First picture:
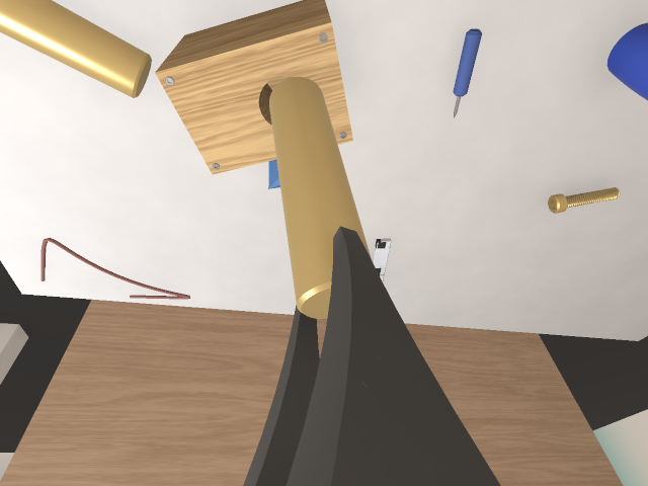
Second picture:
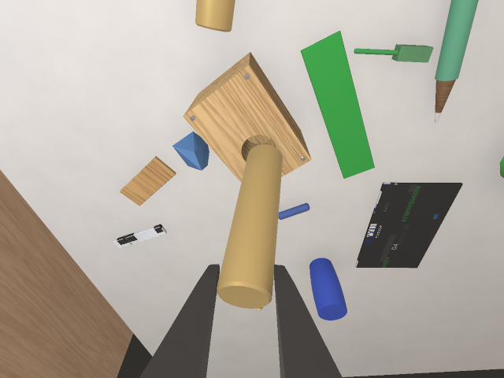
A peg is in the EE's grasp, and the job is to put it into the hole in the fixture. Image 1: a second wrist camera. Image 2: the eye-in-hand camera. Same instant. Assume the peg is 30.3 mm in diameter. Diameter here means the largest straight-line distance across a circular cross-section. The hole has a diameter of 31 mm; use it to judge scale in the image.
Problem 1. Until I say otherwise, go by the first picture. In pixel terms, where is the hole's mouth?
(286, 104)
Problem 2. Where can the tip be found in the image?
(296, 101)
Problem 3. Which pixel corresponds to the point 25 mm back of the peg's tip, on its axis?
(302, 130)
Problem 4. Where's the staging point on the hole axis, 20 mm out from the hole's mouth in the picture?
(285, 121)
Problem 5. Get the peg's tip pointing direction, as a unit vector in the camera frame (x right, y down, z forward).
[-0.17, -0.82, 0.55]
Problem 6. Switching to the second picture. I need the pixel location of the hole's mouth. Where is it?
(259, 151)
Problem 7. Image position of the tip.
(265, 158)
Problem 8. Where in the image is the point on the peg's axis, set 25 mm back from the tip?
(262, 177)
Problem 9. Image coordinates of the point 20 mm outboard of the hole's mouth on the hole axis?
(259, 162)
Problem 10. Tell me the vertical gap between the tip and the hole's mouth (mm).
3.9
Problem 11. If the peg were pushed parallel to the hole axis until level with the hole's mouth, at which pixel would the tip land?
(265, 155)
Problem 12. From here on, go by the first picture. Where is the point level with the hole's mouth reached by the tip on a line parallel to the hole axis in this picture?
(296, 98)
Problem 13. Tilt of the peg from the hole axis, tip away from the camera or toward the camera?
toward
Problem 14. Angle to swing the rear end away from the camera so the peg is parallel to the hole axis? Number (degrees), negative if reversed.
-10
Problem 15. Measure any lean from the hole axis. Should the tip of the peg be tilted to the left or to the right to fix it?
The tip should be tilted to the right.
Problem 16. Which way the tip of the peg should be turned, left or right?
It should be turned to the right.
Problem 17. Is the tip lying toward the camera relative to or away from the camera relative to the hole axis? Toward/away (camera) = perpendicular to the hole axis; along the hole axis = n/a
toward
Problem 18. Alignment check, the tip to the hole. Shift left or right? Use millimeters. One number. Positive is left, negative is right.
5.6
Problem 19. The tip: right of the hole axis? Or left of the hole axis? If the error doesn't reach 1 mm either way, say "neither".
right
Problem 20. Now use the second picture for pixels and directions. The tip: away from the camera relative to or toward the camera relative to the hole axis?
away
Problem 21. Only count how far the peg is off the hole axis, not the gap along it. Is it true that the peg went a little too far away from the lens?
Yes
